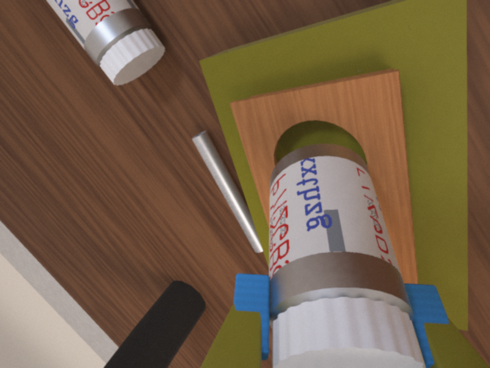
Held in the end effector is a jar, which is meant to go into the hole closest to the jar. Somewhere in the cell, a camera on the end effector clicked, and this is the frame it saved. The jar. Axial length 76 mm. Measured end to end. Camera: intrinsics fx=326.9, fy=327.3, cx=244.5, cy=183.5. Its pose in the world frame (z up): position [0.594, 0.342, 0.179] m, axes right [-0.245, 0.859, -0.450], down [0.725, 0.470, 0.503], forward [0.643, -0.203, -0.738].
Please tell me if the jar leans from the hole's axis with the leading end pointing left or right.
left
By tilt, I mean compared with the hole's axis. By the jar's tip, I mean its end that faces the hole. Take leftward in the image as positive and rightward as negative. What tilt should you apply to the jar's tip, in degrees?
-25.0°
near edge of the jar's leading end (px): (338, 146)
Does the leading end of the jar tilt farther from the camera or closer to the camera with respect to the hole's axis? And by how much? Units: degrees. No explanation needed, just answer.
2.3° closer
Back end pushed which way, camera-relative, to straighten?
Toward the camera.
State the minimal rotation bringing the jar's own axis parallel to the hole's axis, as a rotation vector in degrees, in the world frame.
[25, -3, 0]
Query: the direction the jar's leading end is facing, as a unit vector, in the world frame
[-0.06, -0.42, -0.91]
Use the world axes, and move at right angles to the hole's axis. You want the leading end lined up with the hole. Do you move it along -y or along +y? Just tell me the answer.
-y
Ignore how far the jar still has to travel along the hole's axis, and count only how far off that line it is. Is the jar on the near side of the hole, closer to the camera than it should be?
Yes
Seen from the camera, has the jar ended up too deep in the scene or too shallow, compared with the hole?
Too shallow
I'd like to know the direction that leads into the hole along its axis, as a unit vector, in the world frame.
[0.00, 0.00, -1.00]
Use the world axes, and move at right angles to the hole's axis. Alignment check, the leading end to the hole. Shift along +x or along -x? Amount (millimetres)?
3.4 mm +x
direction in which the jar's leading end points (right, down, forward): [0.06, -0.70, 0.72]
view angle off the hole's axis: 32.4°
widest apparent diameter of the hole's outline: 96 px
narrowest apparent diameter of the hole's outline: 81 px
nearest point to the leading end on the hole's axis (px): (307, 181)
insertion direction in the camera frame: [0.45, -0.50, 0.74]
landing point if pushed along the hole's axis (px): (327, 163)
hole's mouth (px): (317, 165)
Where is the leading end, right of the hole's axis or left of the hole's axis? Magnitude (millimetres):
3.2 mm right
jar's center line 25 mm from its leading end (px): (324, 224)
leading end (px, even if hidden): (317, 179)
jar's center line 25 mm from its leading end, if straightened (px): (298, 212)
